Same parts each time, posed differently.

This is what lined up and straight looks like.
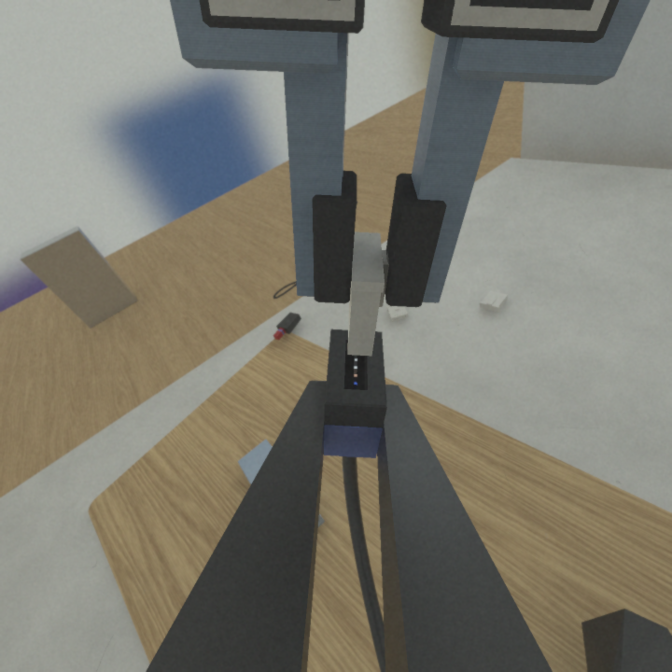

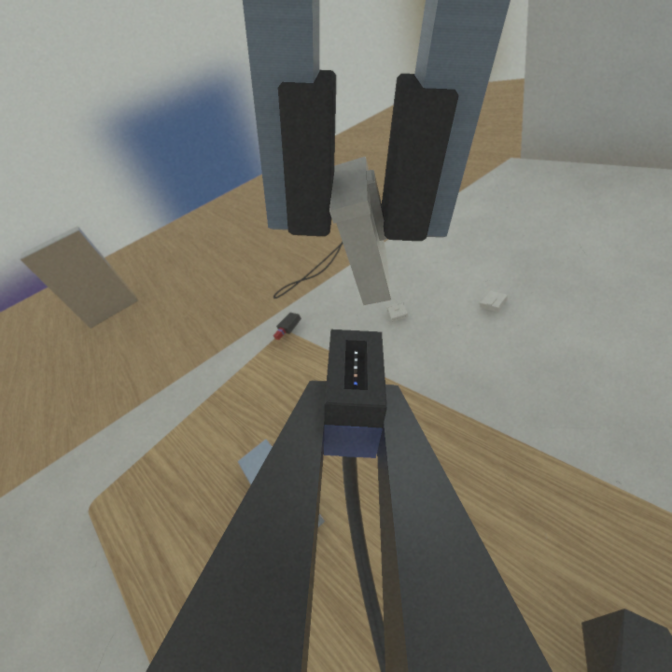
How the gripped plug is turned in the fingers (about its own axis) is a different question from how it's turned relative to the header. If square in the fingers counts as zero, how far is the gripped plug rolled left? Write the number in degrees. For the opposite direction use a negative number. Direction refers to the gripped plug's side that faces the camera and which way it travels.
0

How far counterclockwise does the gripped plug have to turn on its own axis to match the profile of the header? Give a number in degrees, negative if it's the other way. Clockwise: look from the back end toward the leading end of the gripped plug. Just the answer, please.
0

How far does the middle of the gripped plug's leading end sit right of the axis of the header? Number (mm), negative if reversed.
2.1

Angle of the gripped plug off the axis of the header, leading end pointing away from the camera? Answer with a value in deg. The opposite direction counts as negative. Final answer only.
3

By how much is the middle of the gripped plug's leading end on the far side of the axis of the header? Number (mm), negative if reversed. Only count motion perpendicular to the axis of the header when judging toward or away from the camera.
-0.2
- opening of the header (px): (356, 363)
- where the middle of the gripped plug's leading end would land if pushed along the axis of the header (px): (364, 365)
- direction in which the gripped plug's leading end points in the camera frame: [0.30, 0.68, 0.67]

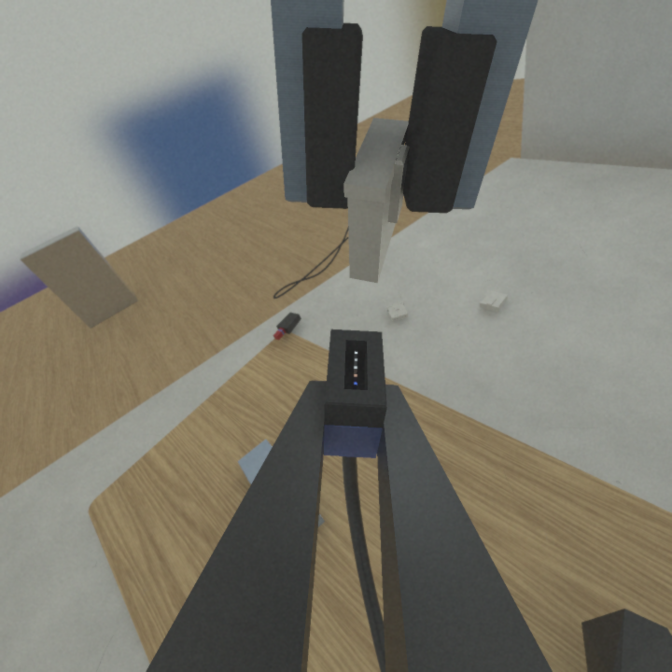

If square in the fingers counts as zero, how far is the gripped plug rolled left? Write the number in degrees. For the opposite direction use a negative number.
14

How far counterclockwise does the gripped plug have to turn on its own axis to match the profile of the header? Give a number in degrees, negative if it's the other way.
14

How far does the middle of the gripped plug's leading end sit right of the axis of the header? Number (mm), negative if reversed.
1.1

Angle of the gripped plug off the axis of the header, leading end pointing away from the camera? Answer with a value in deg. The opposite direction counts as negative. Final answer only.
14

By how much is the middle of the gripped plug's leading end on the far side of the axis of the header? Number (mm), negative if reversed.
1.2
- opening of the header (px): (356, 363)
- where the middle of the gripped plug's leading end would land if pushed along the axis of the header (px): (360, 360)
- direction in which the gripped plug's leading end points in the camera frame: [0.05, 0.54, 0.84]

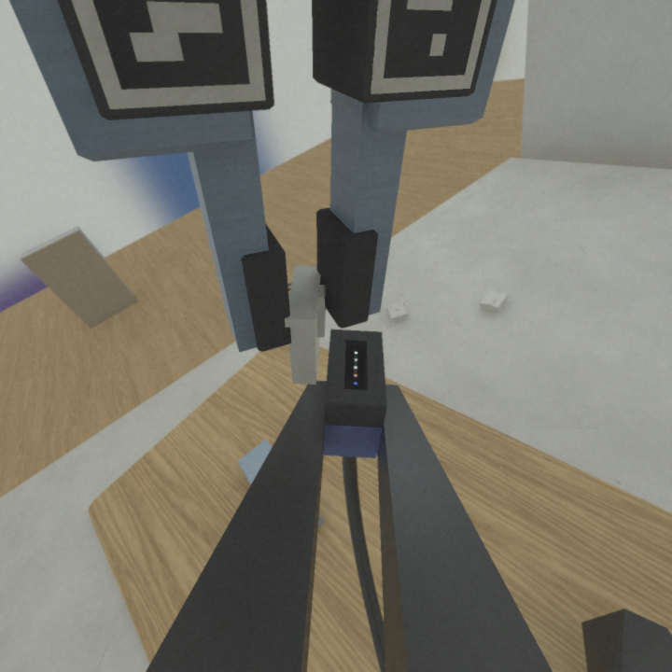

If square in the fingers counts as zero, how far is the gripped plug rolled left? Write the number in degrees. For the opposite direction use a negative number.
26

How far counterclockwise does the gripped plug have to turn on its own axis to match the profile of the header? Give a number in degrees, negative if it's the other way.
-1

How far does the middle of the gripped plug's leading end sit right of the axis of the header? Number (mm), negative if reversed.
-11.5

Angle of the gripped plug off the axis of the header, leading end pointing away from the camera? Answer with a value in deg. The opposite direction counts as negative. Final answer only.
-1

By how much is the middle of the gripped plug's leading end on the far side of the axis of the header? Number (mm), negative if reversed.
-2.8
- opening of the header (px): (356, 363)
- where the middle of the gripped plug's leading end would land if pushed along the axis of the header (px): (307, 370)
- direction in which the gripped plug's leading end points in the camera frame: [-0.03, 0.72, 0.69]

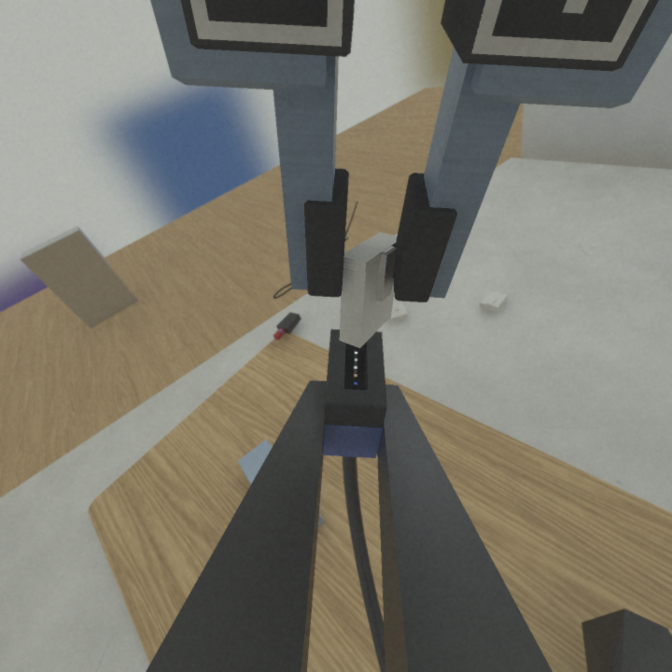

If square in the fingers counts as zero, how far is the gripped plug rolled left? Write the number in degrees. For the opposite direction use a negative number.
29

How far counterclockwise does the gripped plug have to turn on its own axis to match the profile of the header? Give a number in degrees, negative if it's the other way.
29

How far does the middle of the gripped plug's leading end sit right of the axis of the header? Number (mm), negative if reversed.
1.5

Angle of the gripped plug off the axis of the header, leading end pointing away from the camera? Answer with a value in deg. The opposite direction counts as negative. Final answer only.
-11

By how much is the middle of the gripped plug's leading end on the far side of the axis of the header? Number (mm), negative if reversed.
1.3
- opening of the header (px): (356, 363)
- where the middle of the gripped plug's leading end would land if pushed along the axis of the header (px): (362, 360)
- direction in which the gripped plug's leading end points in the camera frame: [-0.02, 0.83, 0.55]

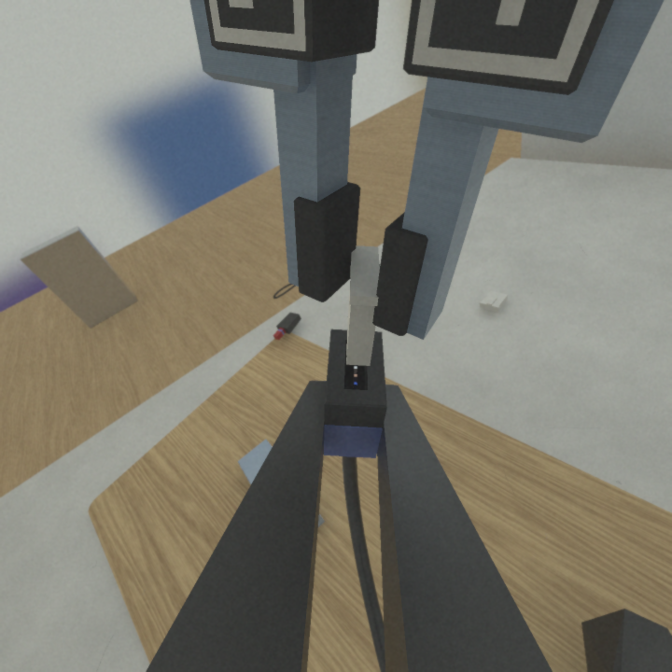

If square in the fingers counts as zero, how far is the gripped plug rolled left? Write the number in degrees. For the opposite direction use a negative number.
-30

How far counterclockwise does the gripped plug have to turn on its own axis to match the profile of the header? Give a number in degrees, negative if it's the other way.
0

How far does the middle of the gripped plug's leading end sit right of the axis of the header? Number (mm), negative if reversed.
-0.1

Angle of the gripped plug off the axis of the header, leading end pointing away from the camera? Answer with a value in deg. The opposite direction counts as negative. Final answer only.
0
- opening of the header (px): (356, 363)
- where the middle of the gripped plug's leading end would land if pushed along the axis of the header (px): (355, 363)
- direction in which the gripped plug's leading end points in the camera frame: [-0.03, 0.72, 0.70]

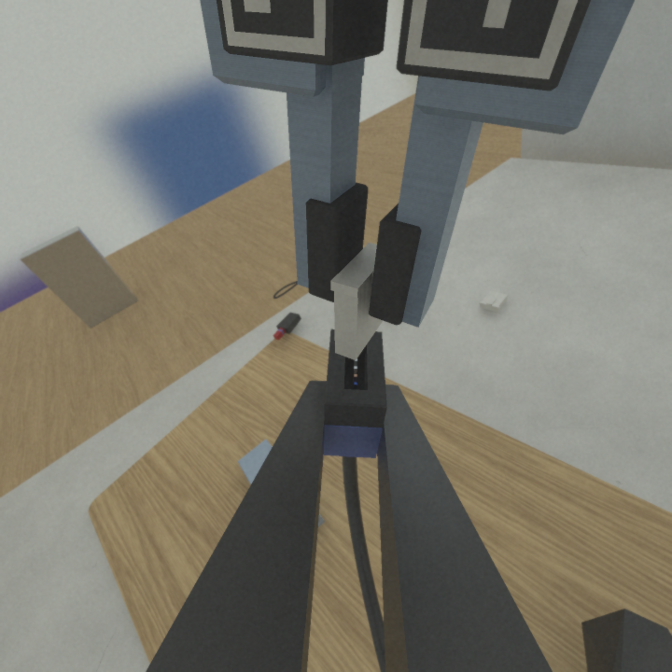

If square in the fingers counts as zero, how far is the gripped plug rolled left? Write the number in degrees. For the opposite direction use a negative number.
0

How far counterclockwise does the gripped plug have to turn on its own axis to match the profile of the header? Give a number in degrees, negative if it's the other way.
26

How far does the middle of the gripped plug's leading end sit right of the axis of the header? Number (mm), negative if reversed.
0.4

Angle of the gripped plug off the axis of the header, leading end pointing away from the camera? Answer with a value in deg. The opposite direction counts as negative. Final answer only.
-2

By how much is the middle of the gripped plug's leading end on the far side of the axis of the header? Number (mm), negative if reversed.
1.7
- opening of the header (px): (356, 363)
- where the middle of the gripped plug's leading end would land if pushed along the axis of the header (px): (358, 358)
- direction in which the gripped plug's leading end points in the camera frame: [0.01, 0.75, 0.66]

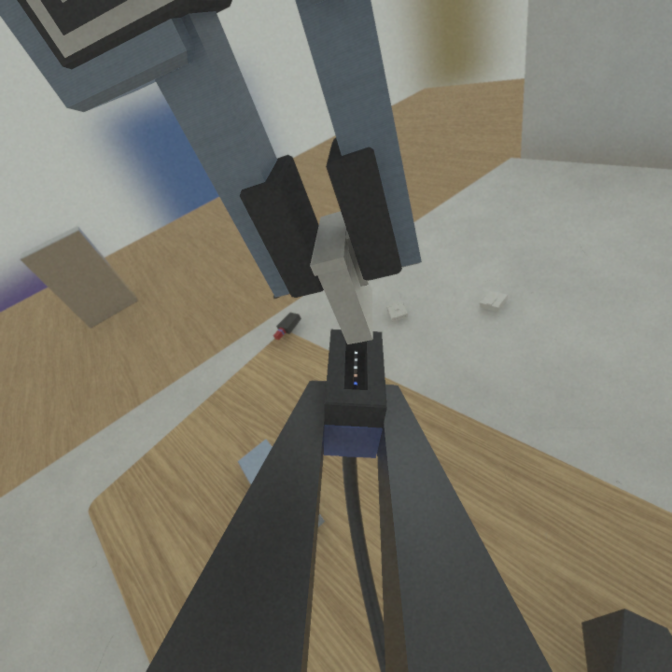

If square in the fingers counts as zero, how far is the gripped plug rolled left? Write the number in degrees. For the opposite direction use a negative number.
0

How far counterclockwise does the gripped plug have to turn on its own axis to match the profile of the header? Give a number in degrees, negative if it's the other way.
1

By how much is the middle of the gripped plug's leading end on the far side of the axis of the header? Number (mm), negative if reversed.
-2.1
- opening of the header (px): (356, 363)
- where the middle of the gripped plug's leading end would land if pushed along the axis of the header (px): (355, 369)
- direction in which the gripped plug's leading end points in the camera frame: [0.32, 0.70, 0.64]
